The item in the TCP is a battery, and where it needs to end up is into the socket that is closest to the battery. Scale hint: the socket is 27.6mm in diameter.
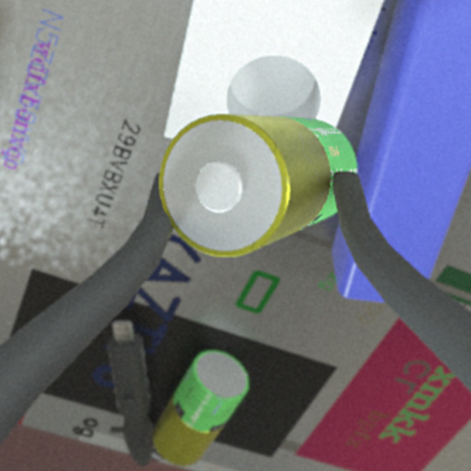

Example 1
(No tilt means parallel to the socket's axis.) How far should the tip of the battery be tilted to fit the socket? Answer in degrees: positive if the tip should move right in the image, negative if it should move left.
-19.5°
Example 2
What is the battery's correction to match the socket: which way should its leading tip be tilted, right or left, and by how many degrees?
Left, 19.5 degrees
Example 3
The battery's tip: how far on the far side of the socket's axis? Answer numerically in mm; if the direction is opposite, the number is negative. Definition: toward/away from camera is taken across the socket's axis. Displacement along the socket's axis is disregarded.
5.5
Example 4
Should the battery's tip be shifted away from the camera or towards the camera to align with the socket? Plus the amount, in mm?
Towards, 5.5 mm
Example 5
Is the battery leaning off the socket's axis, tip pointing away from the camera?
Yes
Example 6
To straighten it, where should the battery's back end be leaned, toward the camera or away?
It should be leaned away from the camera.
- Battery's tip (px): (306, 169)
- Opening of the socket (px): (273, 100)
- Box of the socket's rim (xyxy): [226, 55, 321, 142]
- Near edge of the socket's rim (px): (268, 55)
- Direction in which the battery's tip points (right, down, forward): [0.38, -0.11, 0.92]
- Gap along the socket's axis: 32.2 mm
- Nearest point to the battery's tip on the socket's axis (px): (276, 153)
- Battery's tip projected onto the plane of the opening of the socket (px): (299, 115)
